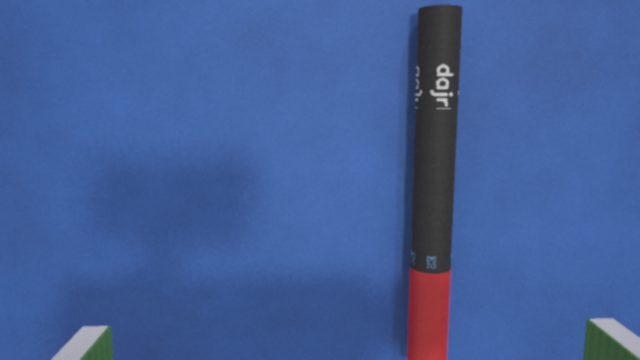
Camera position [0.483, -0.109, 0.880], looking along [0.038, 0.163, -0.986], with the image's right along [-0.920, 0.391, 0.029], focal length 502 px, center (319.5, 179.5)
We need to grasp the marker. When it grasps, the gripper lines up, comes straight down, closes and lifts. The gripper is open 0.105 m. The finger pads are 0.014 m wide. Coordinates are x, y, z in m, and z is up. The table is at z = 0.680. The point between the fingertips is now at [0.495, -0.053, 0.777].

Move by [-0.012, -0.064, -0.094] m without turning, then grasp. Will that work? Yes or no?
No
